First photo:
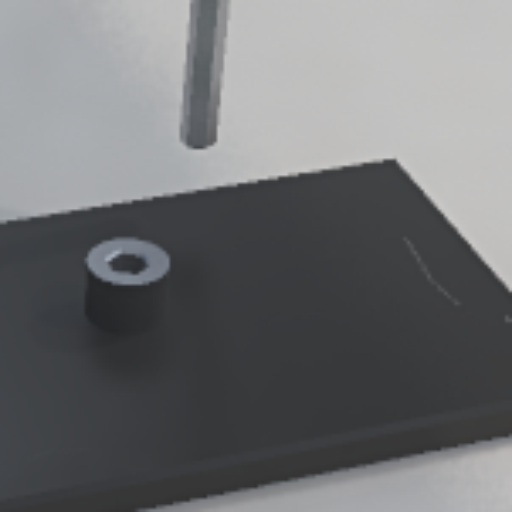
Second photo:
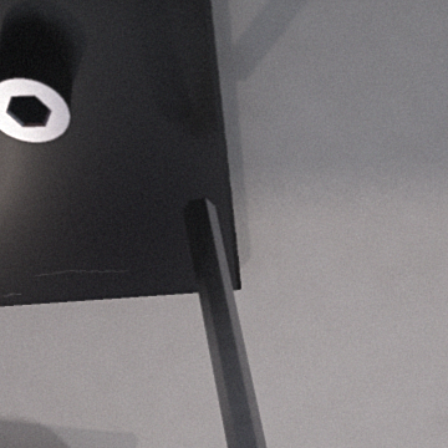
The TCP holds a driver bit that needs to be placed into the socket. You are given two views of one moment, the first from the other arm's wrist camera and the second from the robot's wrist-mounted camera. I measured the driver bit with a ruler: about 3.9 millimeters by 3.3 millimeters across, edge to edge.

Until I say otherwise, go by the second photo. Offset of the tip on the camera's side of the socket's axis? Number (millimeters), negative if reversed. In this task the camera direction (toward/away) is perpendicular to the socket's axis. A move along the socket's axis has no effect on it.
-10
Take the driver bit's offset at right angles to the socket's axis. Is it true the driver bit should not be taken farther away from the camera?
Yes
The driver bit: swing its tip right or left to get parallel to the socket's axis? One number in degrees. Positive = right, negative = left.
7
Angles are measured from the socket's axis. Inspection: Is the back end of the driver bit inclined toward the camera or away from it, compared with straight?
The back end is inclined 2° away from the camera.
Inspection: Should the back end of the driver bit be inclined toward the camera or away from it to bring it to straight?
The back end should be inclined 2° toward the camera.
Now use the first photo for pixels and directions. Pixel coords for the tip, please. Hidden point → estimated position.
(197, 143)
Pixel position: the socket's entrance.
(128, 261)
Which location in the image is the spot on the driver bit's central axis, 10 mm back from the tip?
(206, 45)
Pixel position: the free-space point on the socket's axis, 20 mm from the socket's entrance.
(140, 66)
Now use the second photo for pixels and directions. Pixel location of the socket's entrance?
(28, 111)
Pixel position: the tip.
(198, 207)
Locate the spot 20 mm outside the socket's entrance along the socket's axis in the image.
(9, 255)
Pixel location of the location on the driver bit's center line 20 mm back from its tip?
(226, 345)
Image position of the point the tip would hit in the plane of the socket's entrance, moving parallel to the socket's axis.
(198, 196)
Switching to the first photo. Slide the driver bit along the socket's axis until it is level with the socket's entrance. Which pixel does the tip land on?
(196, 159)
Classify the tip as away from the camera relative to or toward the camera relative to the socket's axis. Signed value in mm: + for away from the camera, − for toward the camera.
20
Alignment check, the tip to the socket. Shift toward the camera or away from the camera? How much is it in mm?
Toward, 20 mm
